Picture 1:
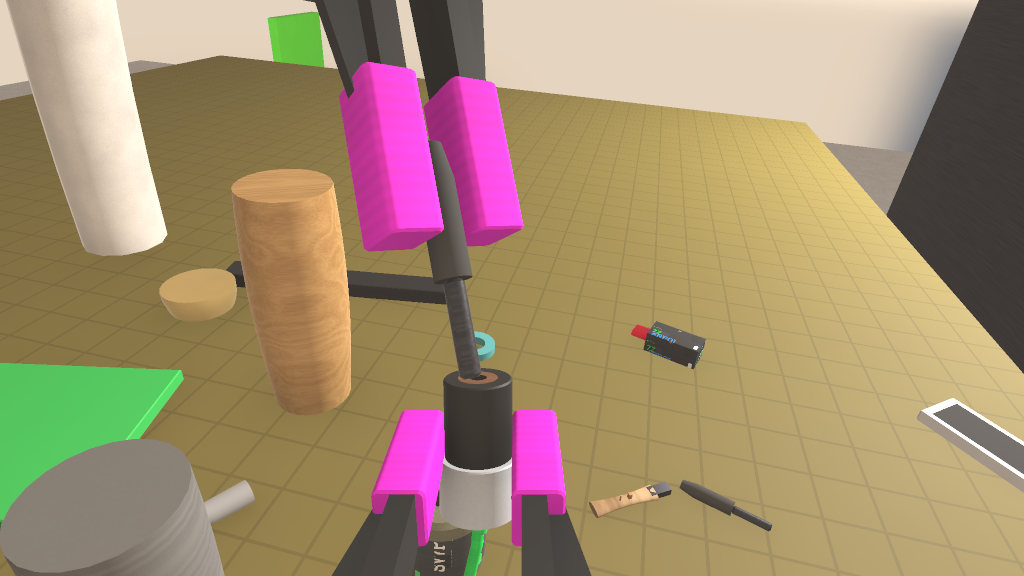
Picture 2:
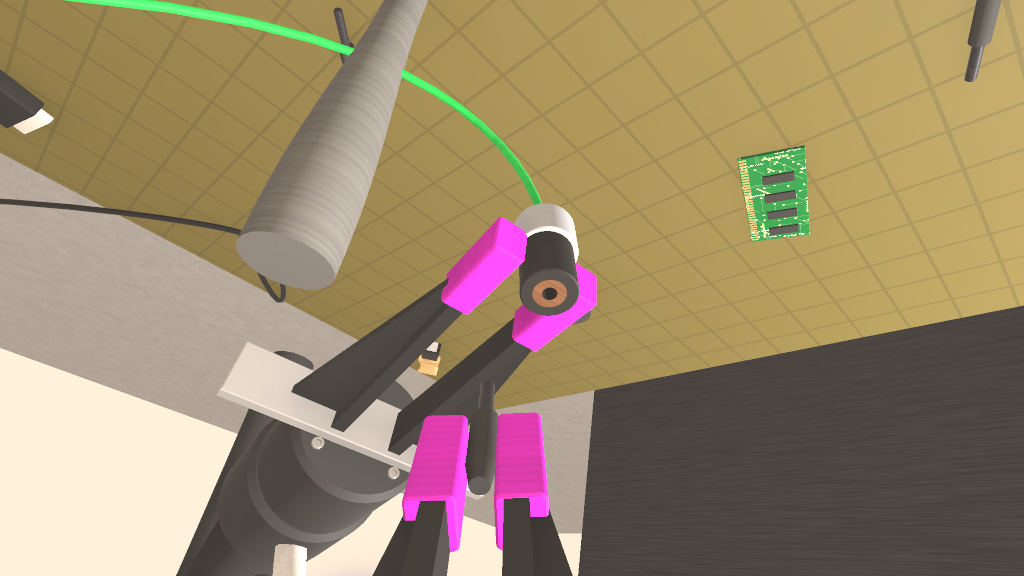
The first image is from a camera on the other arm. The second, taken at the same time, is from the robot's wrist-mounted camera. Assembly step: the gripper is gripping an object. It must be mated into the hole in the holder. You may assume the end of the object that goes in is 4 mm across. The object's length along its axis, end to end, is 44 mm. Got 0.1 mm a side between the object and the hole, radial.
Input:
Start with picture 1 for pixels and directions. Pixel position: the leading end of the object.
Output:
[471, 378]
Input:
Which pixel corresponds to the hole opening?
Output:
[477, 377]
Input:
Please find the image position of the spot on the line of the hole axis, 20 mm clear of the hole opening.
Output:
[476, 293]
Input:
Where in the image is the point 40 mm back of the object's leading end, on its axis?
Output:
[432, 165]
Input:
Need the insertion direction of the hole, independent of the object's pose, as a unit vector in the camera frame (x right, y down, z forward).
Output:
[0.00, 0.99, 0.15]
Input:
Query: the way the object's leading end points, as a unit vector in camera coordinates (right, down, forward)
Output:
[0.19, 0.98, -0.11]
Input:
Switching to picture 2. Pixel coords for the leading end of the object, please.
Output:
[487, 385]
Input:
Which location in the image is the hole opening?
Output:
[549, 293]
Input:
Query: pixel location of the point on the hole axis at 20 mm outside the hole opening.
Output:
[554, 344]
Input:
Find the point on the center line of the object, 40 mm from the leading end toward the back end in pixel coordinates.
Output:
[480, 474]
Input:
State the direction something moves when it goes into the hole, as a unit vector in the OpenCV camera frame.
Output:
[0.00, -0.60, 0.80]
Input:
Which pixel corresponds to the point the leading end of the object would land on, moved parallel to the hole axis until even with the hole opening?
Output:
[488, 361]
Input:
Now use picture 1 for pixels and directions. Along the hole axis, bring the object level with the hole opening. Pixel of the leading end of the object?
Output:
[472, 429]
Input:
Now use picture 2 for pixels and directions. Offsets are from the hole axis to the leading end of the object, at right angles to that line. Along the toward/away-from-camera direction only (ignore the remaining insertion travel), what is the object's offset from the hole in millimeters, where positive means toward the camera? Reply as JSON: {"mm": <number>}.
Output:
{"mm": -24.9}
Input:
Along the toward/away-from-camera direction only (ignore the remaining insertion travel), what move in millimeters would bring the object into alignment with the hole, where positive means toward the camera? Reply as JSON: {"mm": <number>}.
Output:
{"mm": 24.9}
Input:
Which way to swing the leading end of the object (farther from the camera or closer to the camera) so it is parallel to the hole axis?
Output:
Closer
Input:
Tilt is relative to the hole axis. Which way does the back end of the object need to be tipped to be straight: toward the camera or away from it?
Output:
The back end needs to be tipped away from the camera.
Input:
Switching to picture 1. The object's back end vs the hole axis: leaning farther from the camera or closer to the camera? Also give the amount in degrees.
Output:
Farther, 16°
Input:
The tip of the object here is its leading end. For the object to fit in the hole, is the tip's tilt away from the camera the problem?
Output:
No
